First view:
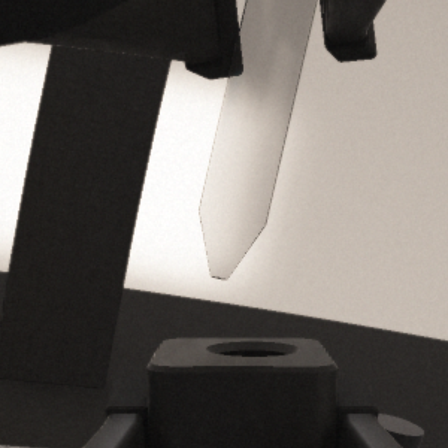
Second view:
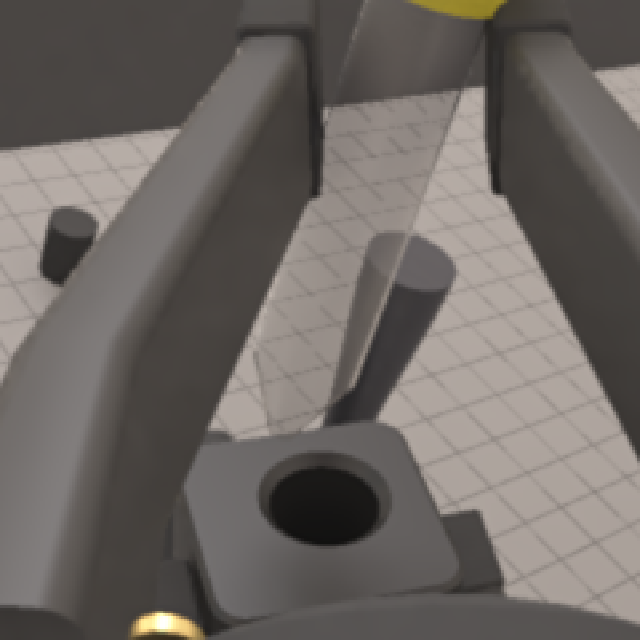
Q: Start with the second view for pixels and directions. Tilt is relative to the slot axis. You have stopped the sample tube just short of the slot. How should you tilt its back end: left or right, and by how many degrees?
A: Left, 12°

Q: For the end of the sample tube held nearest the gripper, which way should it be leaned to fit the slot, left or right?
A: left

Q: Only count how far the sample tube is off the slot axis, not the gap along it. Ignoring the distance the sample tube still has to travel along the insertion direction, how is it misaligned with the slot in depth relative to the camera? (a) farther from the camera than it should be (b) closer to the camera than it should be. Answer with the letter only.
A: b

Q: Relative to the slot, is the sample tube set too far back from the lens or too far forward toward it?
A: Too far forward toward the lens, 2.3 mm.

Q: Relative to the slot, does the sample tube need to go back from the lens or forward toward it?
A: Back from the lens, 2.3 mm.

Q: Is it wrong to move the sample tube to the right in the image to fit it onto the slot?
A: No

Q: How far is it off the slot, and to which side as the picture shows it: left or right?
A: 7.5 mm to the left

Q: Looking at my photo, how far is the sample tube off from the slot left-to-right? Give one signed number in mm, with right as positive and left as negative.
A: -7.5 mm

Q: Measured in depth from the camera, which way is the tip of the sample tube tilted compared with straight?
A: Toward the camera
